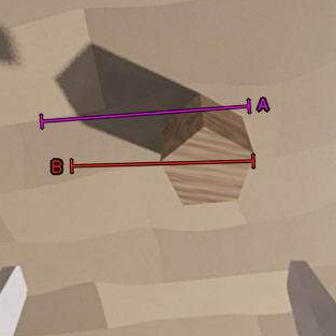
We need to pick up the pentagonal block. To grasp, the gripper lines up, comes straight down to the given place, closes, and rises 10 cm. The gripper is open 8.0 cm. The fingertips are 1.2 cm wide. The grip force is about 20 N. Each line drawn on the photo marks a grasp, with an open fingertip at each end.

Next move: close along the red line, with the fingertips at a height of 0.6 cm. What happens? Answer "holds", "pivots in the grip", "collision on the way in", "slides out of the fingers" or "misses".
holds
